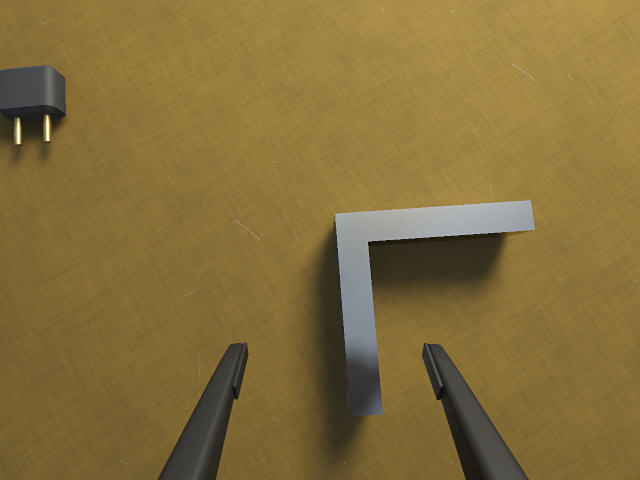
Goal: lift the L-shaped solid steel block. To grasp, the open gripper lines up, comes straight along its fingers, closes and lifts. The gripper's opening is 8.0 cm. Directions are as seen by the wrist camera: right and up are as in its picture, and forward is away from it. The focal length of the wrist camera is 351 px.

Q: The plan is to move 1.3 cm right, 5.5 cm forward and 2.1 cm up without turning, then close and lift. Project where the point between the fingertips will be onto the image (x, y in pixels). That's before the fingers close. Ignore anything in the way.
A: (352, 286)

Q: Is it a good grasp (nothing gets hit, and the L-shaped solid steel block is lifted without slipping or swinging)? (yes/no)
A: yes

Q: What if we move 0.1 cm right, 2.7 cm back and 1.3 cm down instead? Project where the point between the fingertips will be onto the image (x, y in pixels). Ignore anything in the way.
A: (339, 404)

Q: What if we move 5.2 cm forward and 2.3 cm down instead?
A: (331, 360)

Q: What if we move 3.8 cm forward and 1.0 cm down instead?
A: (332, 346)

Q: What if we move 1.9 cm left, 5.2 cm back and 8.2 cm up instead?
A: (281, 137)

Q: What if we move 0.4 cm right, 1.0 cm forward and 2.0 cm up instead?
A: (342, 301)

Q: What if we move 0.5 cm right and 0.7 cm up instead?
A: (346, 333)

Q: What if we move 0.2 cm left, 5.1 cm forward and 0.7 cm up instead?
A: (329, 311)
